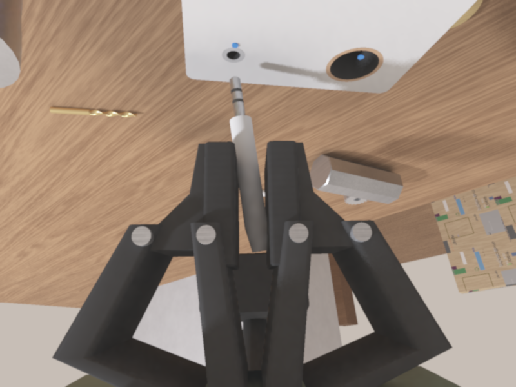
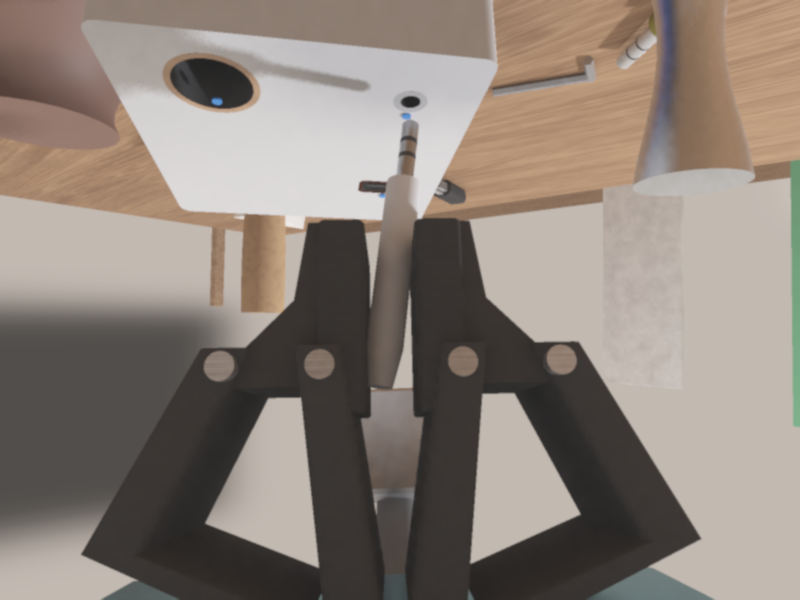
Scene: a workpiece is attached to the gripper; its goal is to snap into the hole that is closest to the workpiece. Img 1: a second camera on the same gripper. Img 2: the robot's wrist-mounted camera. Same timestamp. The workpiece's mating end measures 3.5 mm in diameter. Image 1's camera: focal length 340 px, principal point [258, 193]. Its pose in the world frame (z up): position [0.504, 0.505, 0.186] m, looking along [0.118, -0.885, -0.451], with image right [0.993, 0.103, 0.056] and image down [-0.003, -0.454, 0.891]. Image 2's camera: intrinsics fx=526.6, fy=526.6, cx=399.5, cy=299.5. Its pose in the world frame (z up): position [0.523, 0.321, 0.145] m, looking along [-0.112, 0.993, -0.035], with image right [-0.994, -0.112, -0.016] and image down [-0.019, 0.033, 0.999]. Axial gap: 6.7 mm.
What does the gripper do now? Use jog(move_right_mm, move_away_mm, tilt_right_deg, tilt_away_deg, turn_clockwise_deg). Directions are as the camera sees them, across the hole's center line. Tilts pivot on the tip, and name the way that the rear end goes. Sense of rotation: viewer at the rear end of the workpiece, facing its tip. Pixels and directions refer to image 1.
jog(-0.3, -2.3, -7, -3, 0)

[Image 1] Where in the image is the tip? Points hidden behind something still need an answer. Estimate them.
[234, 78]

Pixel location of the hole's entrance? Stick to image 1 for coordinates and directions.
[233, 55]

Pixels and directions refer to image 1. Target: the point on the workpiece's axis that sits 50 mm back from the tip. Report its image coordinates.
[257, 237]

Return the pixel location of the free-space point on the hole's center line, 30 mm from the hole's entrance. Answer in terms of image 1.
[233, 144]

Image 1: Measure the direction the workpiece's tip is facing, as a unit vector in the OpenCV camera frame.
[-0.15, -0.97, 0.18]

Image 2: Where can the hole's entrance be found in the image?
[410, 101]

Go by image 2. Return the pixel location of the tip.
[410, 123]

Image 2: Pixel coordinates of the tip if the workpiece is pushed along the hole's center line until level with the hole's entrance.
[410, 95]

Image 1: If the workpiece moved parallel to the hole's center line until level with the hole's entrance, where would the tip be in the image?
[234, 59]

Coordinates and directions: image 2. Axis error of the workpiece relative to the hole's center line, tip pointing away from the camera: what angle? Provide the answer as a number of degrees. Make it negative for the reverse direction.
4

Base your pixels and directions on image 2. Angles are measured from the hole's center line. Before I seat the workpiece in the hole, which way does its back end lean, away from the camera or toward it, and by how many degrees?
Toward the camera, by 4 degrees.
